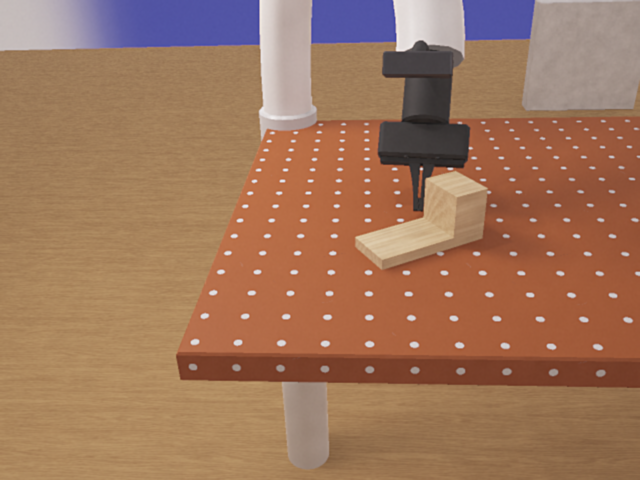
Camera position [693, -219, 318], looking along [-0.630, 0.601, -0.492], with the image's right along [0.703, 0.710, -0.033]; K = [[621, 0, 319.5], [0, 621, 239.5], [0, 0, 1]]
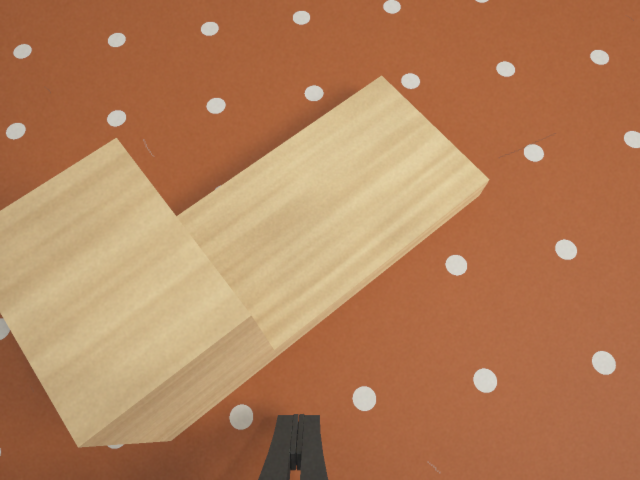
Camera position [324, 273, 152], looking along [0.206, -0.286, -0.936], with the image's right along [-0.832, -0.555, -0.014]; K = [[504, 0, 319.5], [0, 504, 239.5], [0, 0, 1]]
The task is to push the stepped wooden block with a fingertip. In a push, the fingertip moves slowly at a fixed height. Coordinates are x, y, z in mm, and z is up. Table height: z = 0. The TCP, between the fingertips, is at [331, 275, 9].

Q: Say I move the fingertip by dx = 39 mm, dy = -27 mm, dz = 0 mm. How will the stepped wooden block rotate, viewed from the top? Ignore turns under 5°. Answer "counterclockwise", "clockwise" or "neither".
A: counterclockwise
